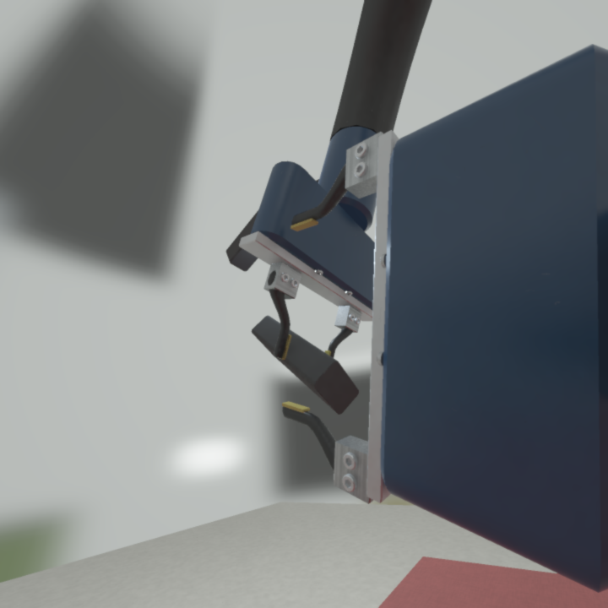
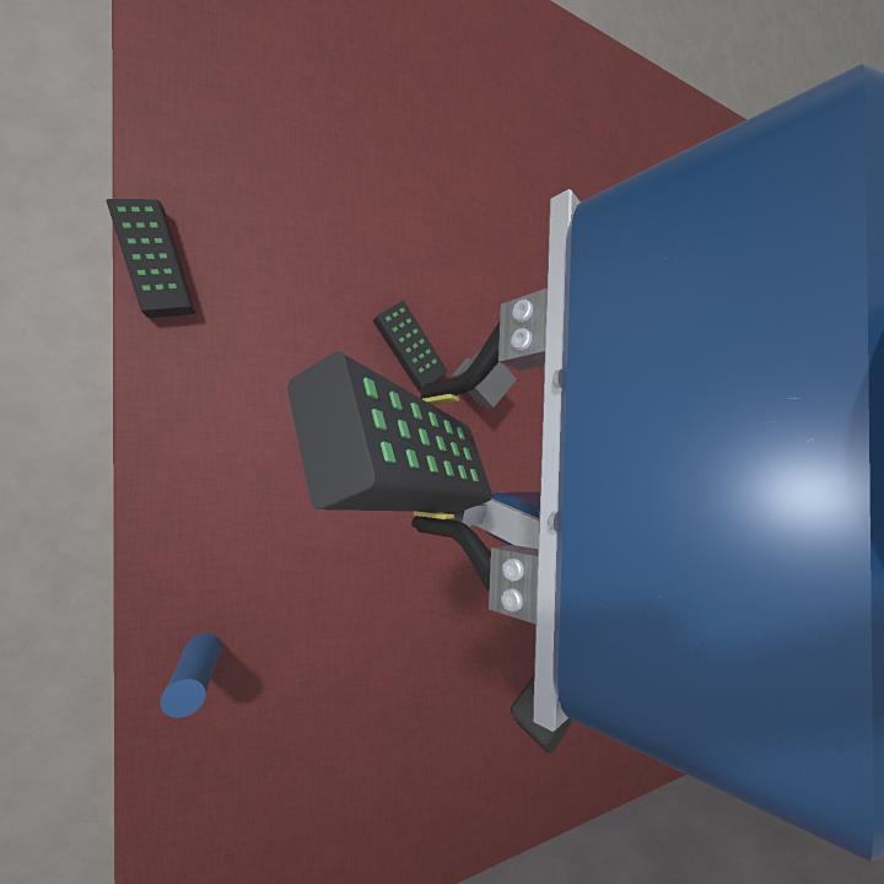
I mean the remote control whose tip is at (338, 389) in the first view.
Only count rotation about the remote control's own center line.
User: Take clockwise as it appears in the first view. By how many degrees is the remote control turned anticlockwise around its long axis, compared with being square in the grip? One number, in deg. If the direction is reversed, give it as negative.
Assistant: -23
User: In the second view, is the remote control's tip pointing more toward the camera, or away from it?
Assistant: Away
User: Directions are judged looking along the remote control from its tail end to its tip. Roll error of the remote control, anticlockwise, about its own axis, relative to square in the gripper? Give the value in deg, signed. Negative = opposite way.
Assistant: 23
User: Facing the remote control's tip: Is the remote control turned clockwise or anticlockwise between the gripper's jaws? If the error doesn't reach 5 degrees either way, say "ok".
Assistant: Clockwise
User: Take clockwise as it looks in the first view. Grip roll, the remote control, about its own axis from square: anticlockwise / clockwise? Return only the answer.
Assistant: Clockwise
